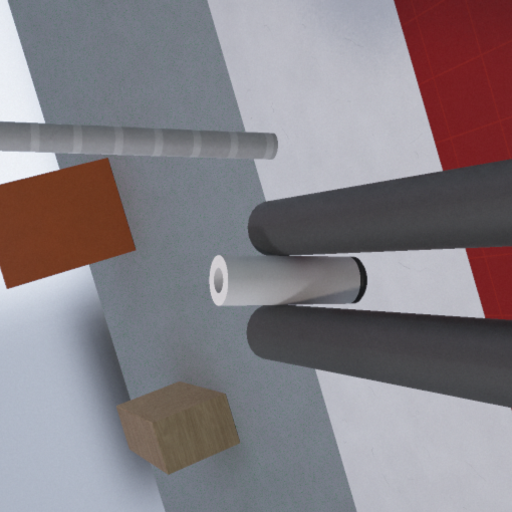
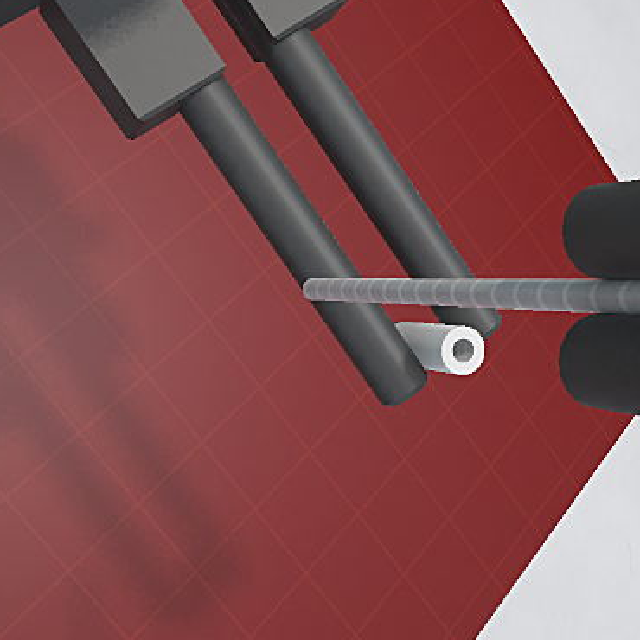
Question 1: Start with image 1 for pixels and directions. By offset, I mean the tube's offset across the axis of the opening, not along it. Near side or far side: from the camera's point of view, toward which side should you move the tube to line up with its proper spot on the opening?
Far side
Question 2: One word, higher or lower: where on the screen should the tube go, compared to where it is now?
lower
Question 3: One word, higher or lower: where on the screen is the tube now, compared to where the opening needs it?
higher
